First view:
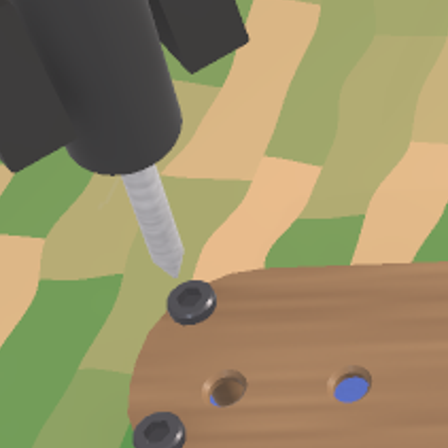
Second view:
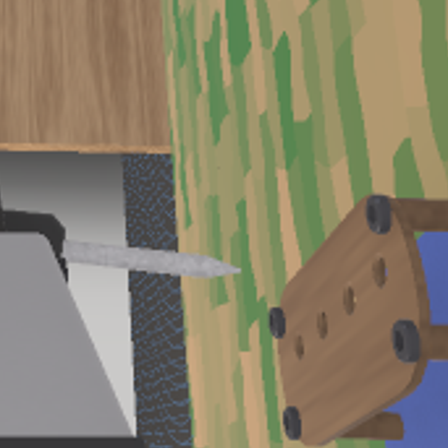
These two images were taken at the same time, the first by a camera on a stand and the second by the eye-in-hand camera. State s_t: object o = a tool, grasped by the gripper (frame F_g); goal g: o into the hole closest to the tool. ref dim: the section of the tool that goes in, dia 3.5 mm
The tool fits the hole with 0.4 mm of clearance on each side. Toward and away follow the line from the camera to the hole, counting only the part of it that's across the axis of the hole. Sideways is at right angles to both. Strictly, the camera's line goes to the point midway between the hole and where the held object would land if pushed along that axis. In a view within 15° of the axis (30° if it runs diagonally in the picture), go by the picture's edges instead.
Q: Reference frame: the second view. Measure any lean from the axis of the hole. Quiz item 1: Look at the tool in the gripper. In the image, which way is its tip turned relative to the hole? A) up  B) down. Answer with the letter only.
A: B

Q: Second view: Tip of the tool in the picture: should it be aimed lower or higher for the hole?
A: higher

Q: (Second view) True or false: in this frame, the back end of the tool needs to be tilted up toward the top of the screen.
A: False

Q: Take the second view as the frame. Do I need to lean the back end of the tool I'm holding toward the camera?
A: Yes.

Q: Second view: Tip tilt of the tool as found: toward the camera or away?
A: As found, the tip is tilted 9° toward the camera.

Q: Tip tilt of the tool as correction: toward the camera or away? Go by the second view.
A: As correction, the tip should be tilted 9° away from the camera.
